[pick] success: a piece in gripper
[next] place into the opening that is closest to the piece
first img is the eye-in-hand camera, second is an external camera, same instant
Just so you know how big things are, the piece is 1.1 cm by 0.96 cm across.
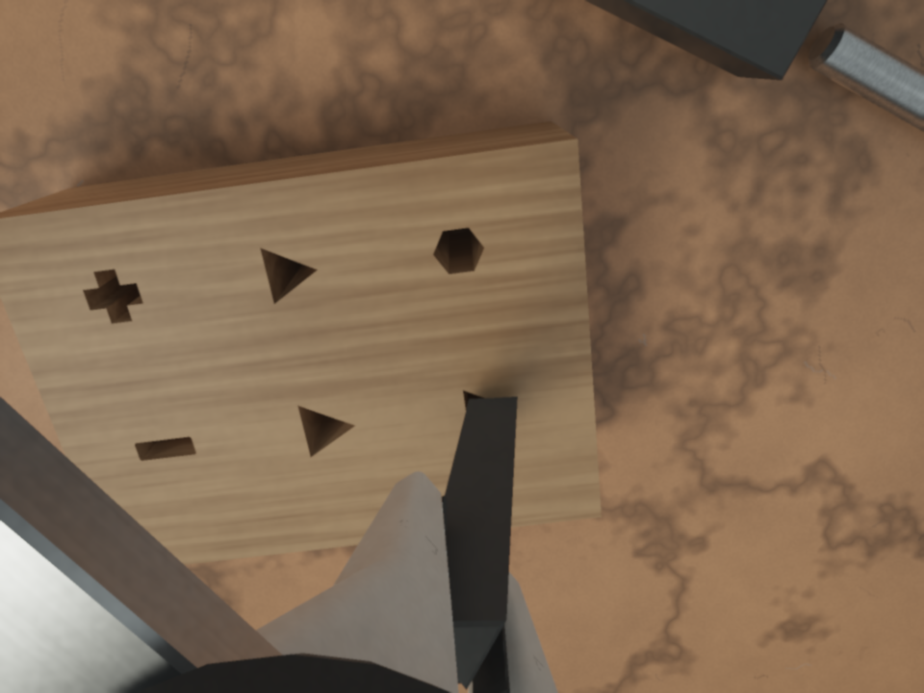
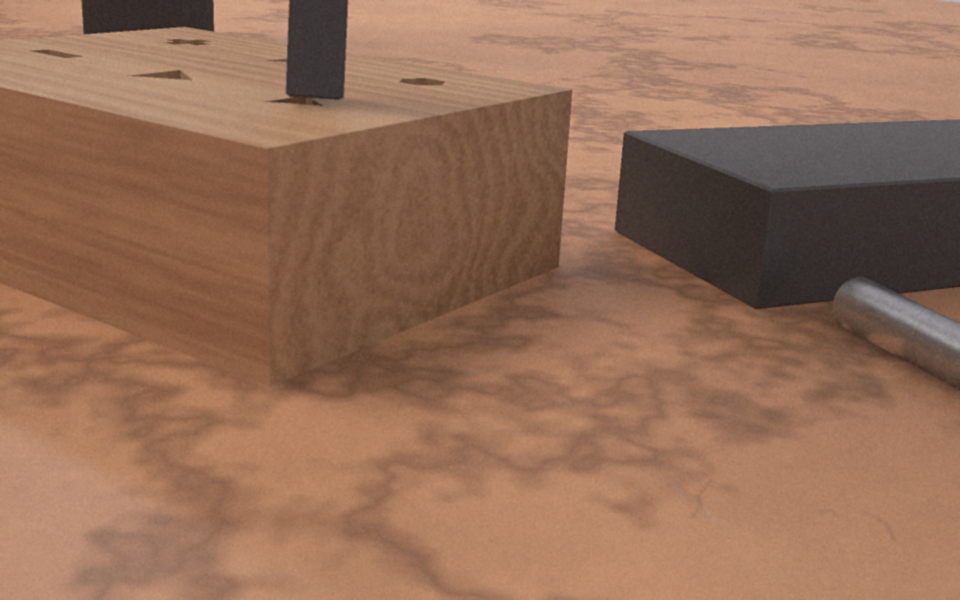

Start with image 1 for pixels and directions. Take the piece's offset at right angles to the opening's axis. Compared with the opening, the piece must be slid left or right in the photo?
Left

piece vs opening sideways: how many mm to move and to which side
3.2 mm, left

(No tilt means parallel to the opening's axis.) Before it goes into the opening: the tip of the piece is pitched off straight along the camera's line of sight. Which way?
Away from the lens

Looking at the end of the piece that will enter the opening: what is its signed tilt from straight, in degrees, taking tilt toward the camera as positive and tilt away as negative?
-8.4°

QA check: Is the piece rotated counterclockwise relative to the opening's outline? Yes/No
Yes

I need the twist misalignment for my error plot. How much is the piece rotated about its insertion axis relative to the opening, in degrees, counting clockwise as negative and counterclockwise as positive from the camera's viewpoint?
28.1°

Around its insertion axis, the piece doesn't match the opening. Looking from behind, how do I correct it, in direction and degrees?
Clockwise by 28.1°

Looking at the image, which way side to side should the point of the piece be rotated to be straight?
Left

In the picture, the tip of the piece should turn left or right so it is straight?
left

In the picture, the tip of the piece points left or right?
right
